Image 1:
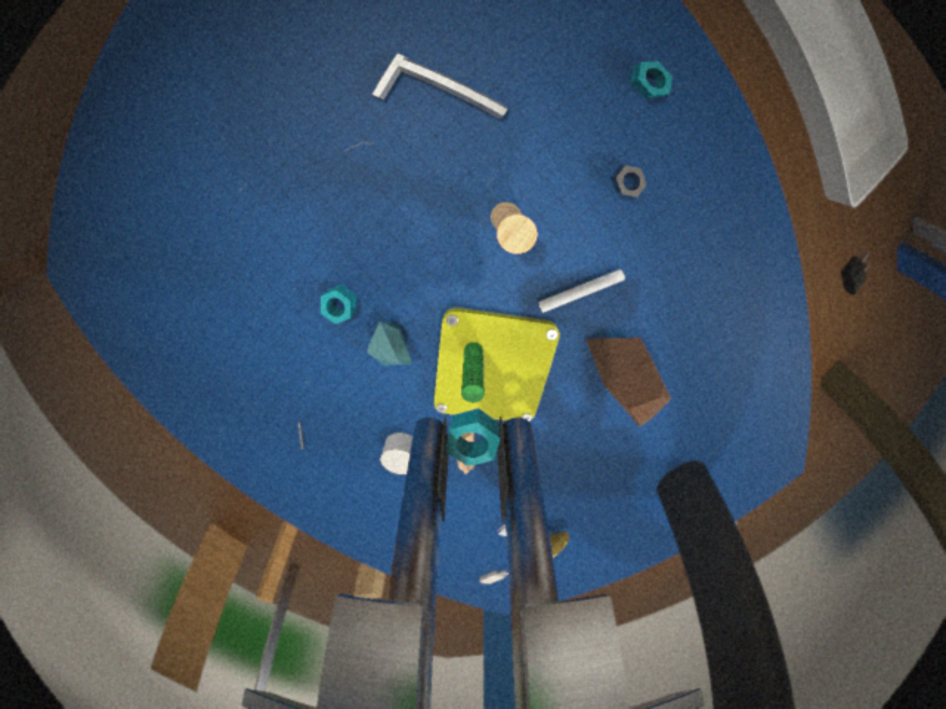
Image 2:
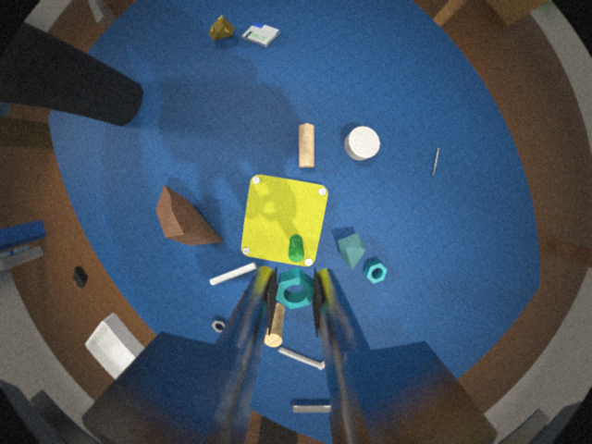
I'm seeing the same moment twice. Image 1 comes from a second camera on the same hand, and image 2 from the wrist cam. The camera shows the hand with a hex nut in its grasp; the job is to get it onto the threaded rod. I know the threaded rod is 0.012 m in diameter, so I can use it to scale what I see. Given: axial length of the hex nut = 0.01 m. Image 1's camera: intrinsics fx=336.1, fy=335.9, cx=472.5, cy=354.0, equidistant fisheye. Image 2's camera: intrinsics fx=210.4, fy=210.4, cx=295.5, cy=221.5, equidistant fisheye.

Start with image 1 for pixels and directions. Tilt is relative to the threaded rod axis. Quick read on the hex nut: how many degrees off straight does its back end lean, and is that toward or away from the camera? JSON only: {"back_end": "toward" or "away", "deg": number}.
{"back_end": "toward", "deg": 8}
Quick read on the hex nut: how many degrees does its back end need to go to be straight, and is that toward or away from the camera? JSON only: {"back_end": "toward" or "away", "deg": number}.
{"back_end": "away", "deg": 8}
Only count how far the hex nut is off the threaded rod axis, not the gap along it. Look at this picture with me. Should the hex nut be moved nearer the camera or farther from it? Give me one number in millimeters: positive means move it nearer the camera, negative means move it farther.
-6.9 mm
